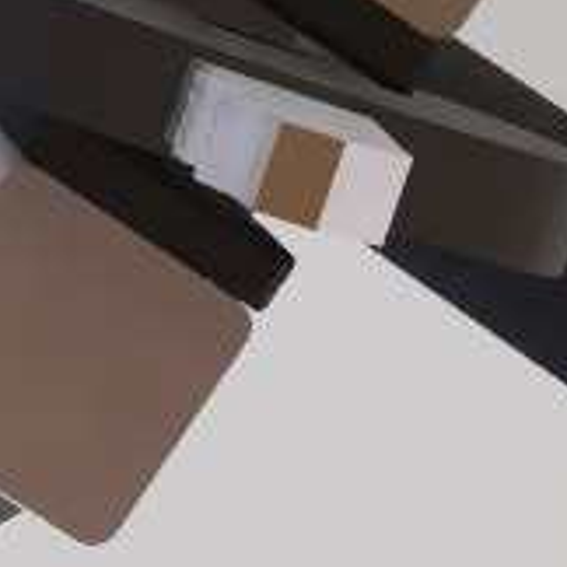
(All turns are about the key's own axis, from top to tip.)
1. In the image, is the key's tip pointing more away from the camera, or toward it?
toward
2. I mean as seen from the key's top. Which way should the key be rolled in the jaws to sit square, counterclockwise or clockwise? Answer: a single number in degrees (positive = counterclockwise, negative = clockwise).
15.1
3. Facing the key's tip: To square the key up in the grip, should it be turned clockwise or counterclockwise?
clockwise
